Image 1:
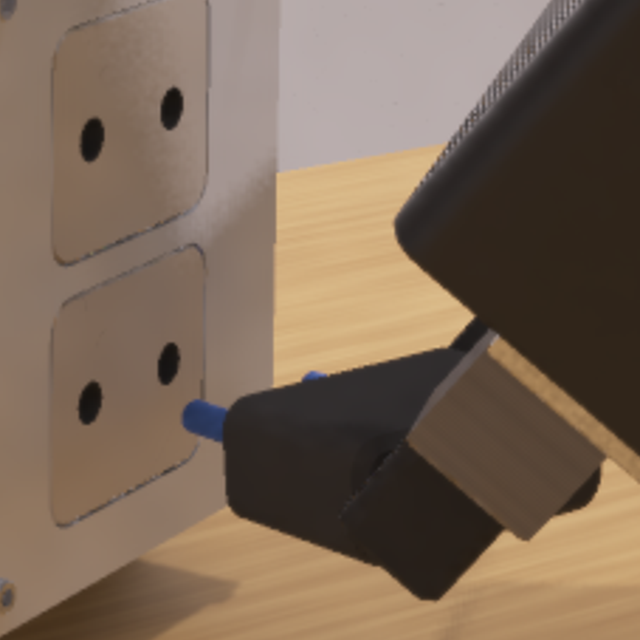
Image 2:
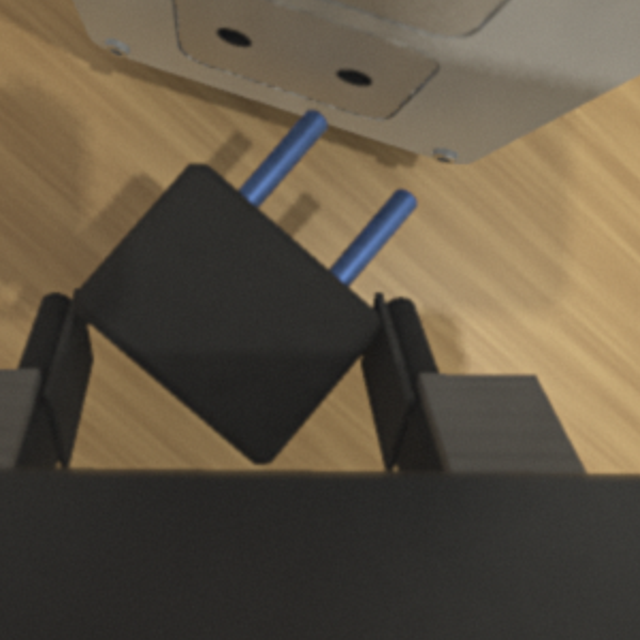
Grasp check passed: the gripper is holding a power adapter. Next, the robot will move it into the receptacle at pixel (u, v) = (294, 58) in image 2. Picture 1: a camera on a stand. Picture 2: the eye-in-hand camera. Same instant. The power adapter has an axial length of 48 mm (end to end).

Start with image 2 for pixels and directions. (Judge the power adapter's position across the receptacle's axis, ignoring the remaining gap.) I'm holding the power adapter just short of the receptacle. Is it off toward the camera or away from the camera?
It's off away from the camera.
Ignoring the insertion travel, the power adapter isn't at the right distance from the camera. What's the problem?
It's too far from the camera.
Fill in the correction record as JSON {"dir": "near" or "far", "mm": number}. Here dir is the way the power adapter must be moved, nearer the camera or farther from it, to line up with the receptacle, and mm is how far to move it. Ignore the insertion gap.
{"dir": "near", "mm": 6.4}
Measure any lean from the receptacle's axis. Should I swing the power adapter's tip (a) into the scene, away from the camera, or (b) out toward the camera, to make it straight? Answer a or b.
b
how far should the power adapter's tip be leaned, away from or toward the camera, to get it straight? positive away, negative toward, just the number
-7°
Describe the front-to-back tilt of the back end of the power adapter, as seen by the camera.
Leaning toward the camera
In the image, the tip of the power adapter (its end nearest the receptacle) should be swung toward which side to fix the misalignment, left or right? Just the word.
left
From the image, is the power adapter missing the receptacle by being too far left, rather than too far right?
No
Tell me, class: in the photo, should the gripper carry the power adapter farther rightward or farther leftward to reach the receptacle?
It should carry it farther leftward.
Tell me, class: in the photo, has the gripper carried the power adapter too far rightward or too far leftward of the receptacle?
It has carried it too far rightward.
